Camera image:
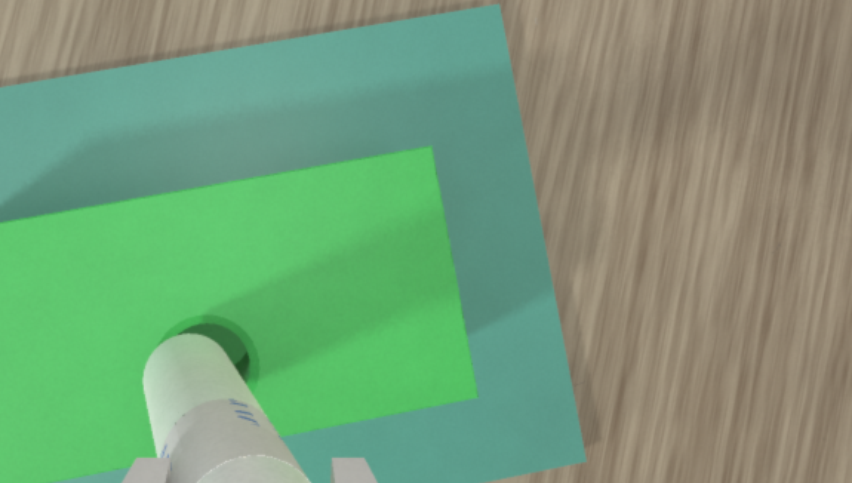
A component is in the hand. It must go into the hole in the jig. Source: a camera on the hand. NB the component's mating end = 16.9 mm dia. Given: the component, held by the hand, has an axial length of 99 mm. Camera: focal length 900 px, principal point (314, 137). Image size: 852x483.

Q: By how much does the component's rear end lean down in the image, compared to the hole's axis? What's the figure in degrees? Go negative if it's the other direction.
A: 2.1

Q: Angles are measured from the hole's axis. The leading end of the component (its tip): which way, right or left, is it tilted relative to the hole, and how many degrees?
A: Left, 10.0°

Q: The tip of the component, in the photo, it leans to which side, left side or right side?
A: left

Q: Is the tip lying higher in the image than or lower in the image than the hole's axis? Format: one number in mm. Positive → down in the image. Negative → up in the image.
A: -0.2

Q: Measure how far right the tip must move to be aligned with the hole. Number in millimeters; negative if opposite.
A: 3.1

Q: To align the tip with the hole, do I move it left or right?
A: Right
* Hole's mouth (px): (206, 368)
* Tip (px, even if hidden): (187, 376)
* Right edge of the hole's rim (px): (249, 368)
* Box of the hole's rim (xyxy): [161, 324, 249, 413]
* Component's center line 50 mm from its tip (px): (222, 462)
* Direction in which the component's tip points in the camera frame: [-0.23, 0.02, 0.97]

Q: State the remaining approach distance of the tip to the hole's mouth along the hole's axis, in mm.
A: Hard to tell from nearly end-on: roughly 0 to 12 mm. A look from the side would settle it.
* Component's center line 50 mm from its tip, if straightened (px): (158, 451)
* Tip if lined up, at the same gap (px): (203, 377)
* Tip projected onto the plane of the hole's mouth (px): (190, 368)
